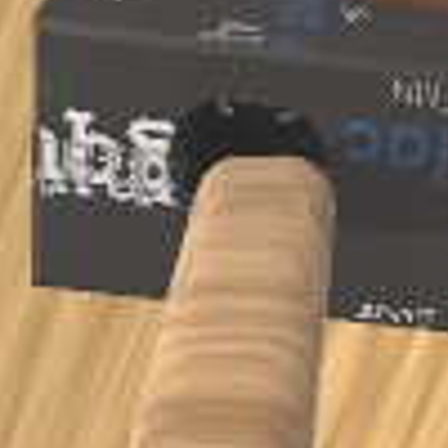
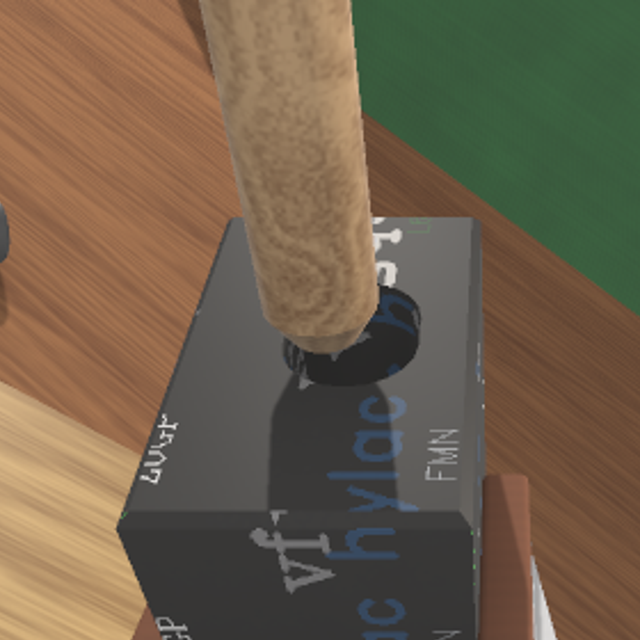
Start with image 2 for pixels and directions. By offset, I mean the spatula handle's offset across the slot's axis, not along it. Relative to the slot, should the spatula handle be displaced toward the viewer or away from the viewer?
Away from the viewer
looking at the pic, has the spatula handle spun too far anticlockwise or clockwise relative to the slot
anticlockwise
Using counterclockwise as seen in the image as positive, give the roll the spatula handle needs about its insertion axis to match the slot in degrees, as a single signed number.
-7
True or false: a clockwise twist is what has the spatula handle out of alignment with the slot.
False
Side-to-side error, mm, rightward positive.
-2.5 mm
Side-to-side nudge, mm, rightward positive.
2.5 mm
